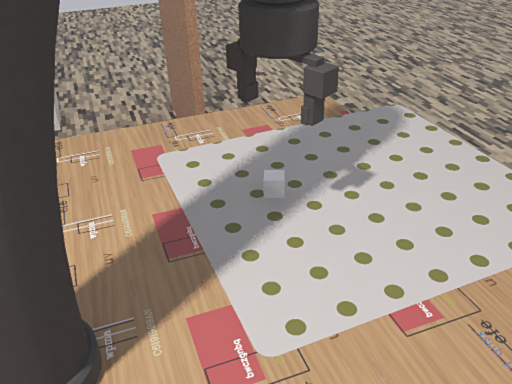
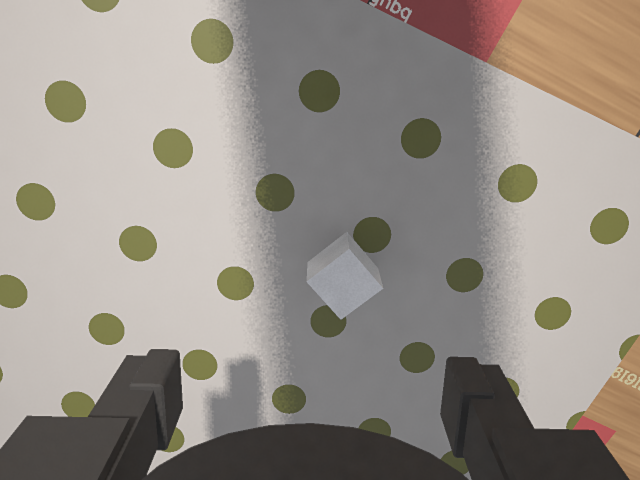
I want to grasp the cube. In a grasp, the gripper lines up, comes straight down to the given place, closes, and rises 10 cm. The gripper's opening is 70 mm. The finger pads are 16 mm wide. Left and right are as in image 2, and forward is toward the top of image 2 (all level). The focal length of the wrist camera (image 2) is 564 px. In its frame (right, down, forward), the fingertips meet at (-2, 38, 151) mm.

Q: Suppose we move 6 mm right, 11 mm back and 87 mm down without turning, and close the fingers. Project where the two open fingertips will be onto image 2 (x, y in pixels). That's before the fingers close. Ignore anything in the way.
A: (247, 287) and (413, 292)

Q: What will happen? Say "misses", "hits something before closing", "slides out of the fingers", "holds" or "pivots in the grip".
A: holds
